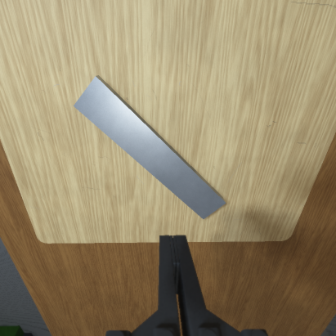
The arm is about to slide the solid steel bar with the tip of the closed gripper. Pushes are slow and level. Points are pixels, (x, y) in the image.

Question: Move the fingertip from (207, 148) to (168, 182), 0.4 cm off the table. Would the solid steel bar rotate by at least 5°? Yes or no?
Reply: Yes
